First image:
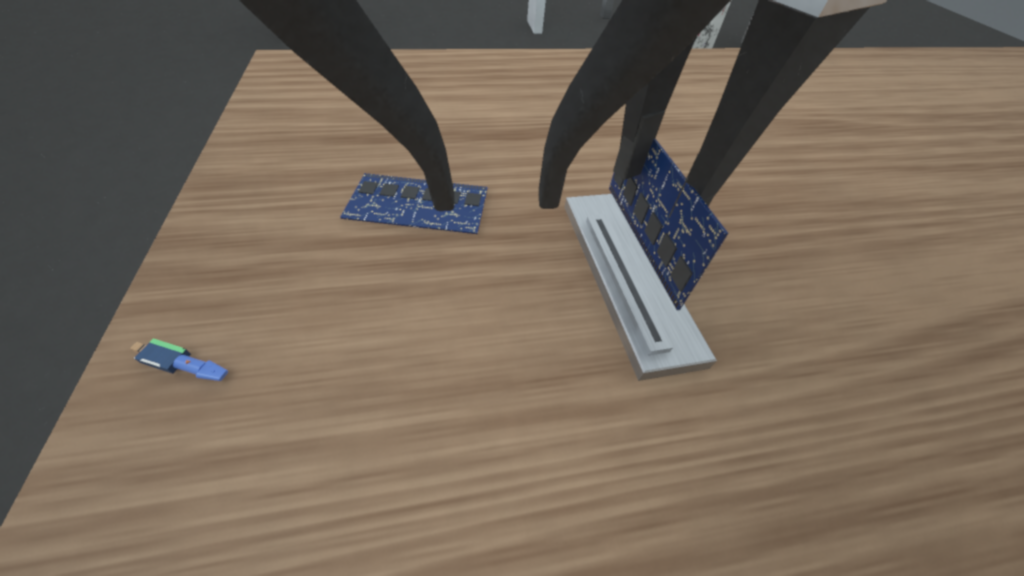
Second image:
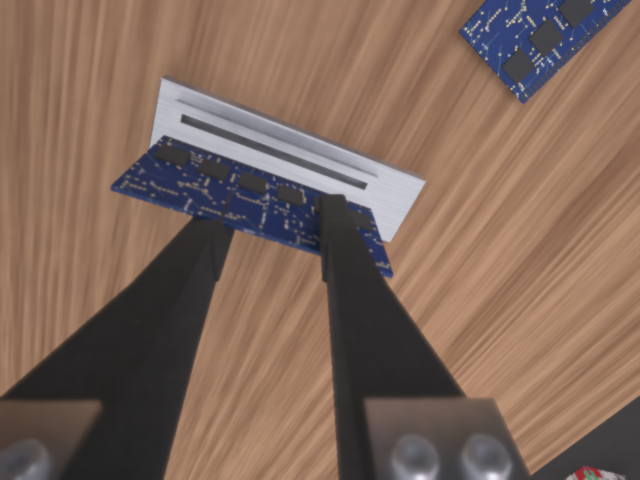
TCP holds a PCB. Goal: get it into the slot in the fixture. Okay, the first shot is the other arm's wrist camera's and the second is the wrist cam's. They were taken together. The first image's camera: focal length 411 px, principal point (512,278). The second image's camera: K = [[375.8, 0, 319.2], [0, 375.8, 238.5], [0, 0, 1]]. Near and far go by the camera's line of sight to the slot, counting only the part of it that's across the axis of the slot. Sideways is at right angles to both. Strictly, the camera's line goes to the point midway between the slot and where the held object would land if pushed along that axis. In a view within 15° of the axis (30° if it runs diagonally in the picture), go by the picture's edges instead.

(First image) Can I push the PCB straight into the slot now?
Yes. It's lined up and straight, so slide it straight in.
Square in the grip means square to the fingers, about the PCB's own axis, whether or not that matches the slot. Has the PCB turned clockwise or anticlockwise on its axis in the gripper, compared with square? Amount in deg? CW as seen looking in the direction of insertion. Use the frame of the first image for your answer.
Clockwise, 20°
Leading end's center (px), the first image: (639,241)
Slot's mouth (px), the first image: (625,273)
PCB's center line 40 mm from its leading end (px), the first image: (667,174)
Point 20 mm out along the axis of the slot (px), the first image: (635,247)
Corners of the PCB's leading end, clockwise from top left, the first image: (609,191), (612,191), (677,306), (674,307)
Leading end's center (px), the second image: (273,175)
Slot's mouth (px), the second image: (279,154)
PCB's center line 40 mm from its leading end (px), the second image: (265,225)
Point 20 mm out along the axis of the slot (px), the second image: (276,170)
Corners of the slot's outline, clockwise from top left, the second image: (182,113), (367,183), (364,190), (180,122)
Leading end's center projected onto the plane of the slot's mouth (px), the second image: (277,155)
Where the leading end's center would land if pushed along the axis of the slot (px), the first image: (626,273)
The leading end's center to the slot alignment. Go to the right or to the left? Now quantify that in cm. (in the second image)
Right, 0.06 cm
